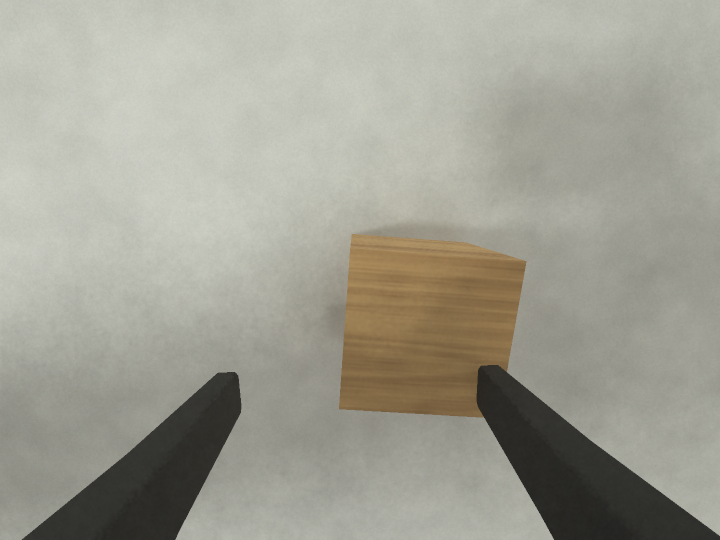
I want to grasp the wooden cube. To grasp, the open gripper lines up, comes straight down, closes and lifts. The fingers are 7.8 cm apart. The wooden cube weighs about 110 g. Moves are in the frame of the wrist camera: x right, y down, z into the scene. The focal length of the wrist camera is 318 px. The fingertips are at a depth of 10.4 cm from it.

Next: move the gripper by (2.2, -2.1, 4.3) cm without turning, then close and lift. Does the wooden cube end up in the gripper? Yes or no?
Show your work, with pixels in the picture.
Open fingertips: (323, 310) and (491, 306)
Their height above the table: 1.6 cm
Way in: clear.
The fingers overlap it by 4.1 cm from their tips.
Width at the pads: 5.8 cm
Once gripped, the pads press on it about 5° from head-on.
Weight: about 110 g
Center of mass: (413, 311), 0.3 cm horizontally from the middle of where it's gripped
The pads can hold that.
Answer: Yes

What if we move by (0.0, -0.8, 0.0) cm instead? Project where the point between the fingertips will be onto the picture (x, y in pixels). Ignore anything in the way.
(359, 362)

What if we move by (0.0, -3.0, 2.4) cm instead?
(359, 293)

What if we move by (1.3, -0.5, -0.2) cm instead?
(399, 374)

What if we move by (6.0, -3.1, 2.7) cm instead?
(505, 289)

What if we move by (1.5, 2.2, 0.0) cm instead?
(404, 455)
